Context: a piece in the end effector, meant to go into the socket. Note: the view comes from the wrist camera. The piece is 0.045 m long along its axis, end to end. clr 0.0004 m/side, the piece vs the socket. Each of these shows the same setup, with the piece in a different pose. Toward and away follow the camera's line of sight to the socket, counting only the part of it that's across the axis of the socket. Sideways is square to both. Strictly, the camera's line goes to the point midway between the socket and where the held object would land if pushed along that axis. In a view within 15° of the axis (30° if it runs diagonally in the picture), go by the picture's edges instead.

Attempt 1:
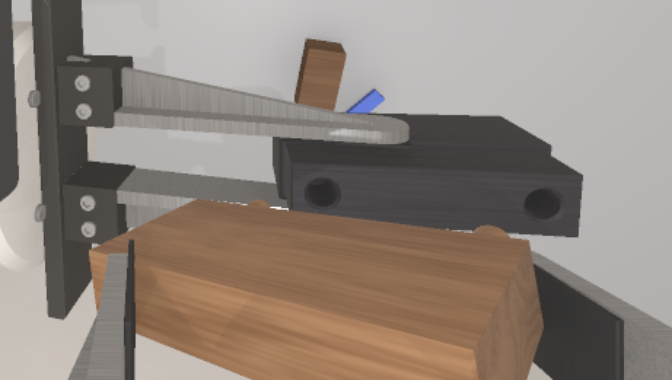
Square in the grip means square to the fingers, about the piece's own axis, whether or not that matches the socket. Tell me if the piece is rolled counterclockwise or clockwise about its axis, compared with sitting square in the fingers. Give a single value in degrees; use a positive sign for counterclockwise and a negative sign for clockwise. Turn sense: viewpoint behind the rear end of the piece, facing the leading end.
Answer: +10
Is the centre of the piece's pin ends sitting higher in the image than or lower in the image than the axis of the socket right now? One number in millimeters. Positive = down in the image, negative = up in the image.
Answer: -0.1
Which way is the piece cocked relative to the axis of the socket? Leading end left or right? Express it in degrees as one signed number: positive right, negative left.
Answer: +34
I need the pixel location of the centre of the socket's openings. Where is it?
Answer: (429, 199)

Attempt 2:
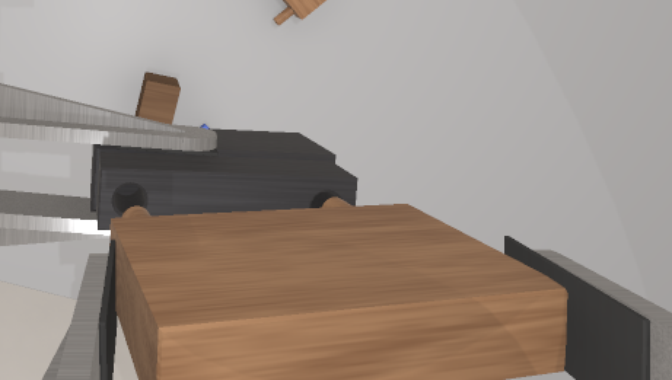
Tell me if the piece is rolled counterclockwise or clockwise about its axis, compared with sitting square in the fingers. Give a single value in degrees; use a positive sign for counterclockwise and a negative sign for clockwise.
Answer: -3
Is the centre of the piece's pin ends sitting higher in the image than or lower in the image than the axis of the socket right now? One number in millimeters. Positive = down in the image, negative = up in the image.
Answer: 0.0
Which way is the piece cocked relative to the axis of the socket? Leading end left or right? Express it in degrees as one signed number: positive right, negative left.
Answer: -8
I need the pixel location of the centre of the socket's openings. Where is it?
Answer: (229, 204)

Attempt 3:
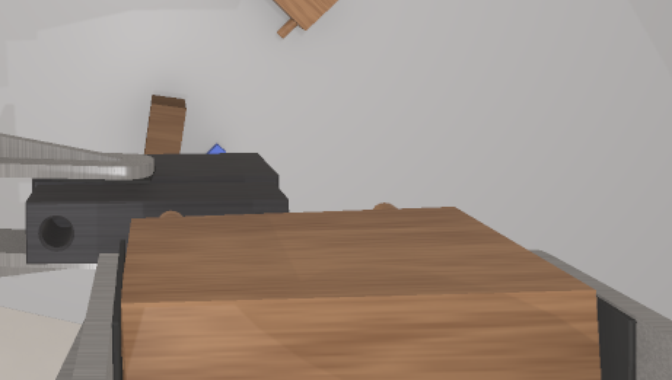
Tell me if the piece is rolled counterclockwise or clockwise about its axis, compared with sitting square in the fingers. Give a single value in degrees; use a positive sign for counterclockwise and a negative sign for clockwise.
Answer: +2
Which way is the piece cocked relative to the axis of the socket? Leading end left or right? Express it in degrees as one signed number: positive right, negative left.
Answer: +2
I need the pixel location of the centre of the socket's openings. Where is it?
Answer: (156, 232)

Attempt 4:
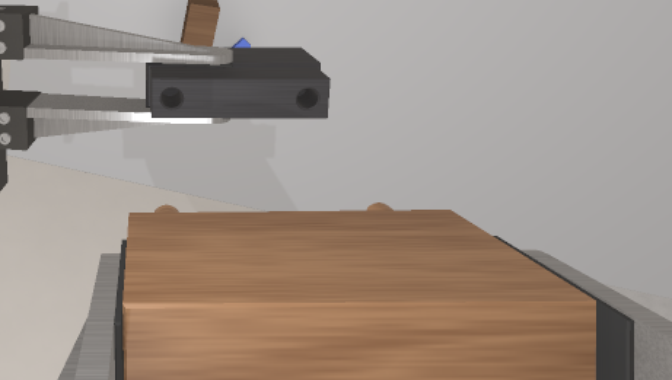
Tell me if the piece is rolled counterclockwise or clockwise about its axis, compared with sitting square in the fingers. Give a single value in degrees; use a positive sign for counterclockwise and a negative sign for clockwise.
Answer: 0
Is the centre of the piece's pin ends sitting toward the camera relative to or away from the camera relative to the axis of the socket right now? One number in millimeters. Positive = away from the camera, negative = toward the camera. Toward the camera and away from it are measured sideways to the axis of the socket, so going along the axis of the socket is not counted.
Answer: +2.0
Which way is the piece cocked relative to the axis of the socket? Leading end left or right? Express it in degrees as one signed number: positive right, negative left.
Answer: -5
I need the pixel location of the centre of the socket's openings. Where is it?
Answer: (239, 98)

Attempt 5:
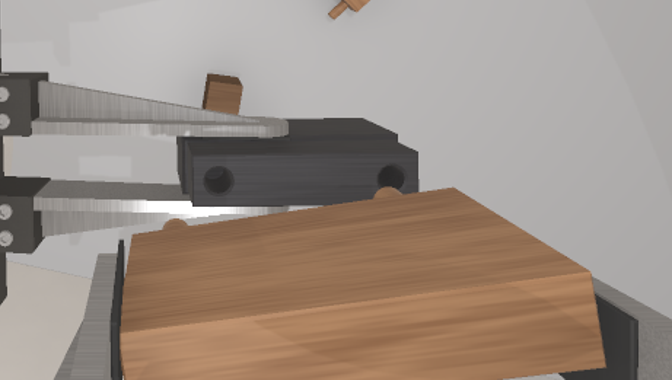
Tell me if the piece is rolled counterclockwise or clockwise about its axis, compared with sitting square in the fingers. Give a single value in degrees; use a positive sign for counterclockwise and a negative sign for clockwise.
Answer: +9
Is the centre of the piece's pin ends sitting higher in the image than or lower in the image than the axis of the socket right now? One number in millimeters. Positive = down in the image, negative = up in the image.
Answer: 0.0
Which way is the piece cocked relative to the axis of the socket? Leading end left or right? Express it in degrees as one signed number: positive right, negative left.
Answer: +3
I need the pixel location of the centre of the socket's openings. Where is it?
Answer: (305, 180)

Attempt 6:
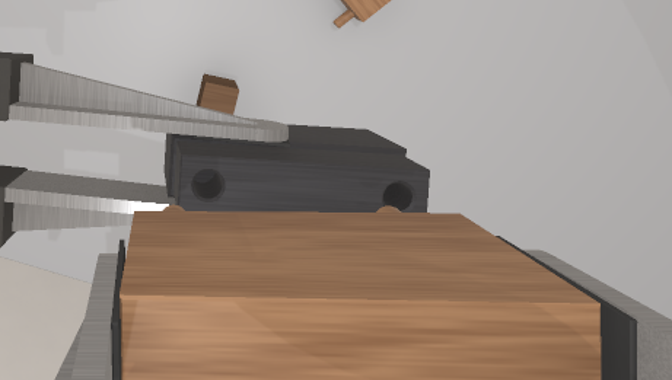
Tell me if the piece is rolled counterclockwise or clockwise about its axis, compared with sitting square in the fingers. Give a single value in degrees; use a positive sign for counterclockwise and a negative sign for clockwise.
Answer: 0
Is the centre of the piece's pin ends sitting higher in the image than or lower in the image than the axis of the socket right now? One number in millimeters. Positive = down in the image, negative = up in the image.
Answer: +1.8
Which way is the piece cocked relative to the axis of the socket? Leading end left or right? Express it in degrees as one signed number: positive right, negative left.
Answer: +3
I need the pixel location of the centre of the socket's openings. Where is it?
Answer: (303, 191)

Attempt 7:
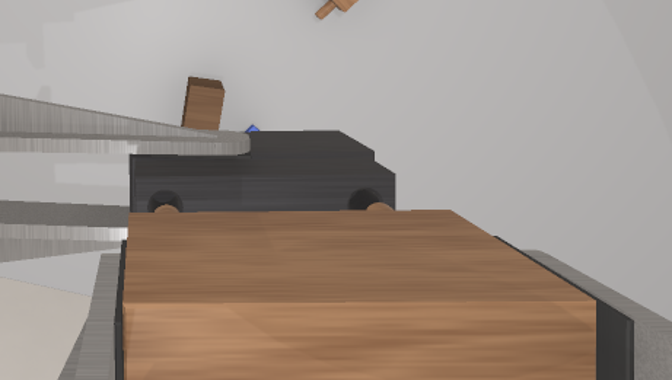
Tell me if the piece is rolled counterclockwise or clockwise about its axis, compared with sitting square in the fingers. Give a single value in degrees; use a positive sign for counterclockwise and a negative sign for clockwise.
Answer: 0
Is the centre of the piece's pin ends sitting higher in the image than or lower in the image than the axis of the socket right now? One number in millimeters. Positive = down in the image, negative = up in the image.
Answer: 0.0
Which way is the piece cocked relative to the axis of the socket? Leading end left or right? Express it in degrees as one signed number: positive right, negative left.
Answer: 0
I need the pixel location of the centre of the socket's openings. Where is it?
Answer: (264, 206)

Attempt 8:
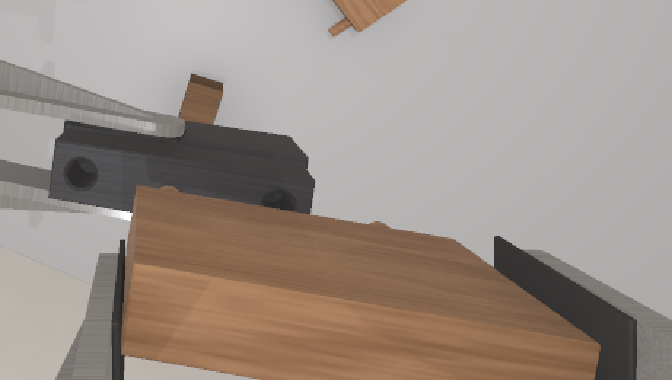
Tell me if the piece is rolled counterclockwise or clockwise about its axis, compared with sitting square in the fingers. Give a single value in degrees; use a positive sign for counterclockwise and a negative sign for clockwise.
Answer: -10
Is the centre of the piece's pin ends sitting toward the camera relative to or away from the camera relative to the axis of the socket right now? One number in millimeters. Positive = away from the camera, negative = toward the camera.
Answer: +7.3
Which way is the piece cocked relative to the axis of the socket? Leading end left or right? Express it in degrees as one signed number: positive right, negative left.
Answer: -5
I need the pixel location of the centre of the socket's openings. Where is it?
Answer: (177, 190)
